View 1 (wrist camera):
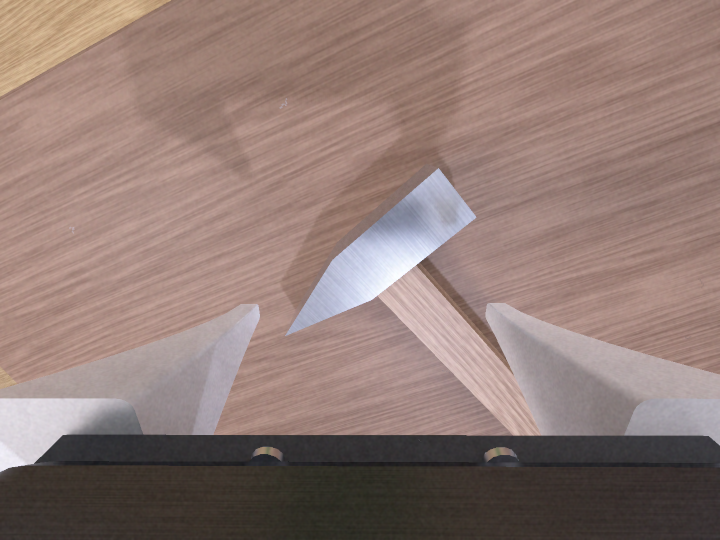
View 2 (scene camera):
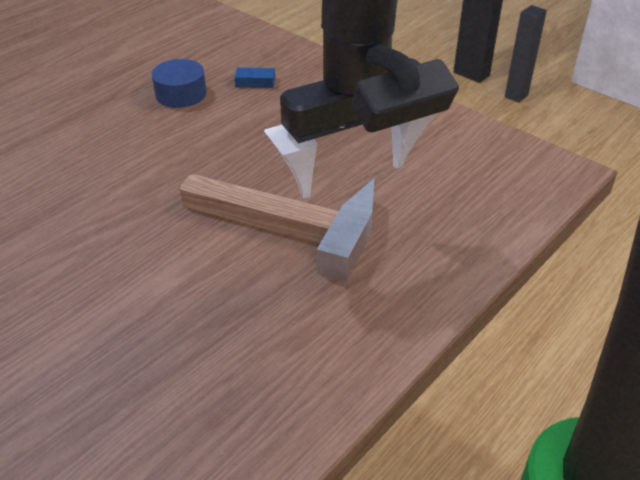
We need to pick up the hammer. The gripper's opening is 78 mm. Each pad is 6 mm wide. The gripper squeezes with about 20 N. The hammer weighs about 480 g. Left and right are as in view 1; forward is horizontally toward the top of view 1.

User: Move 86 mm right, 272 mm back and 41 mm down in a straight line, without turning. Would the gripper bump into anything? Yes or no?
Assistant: Yes
